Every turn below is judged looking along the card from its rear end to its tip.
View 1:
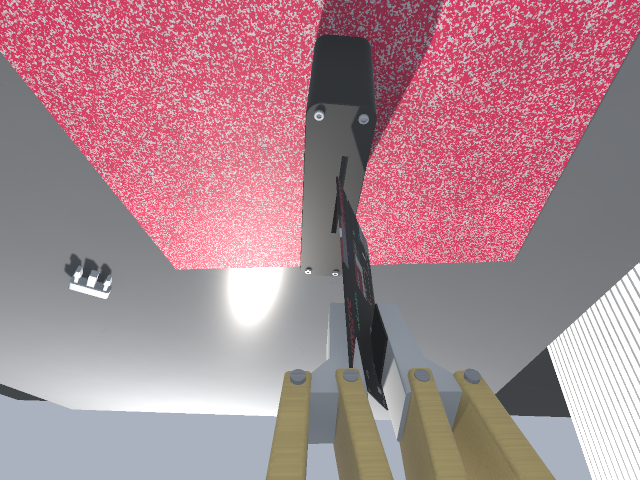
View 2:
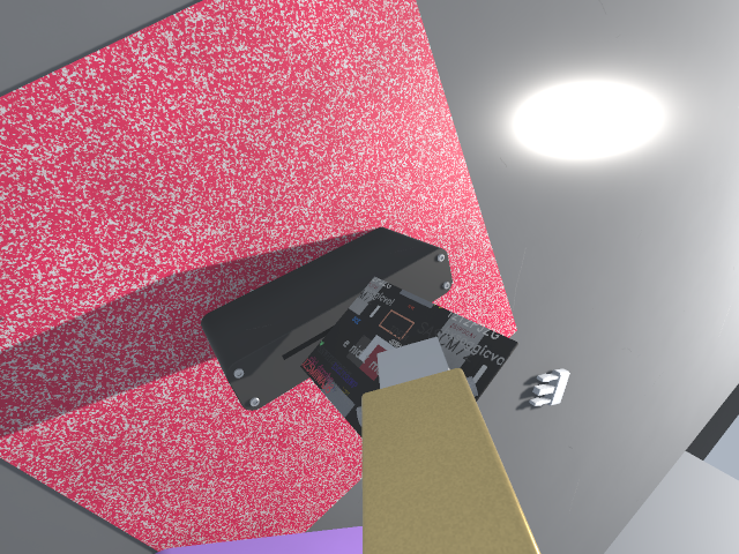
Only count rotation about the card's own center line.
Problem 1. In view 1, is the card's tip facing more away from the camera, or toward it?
away

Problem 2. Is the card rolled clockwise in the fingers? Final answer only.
no
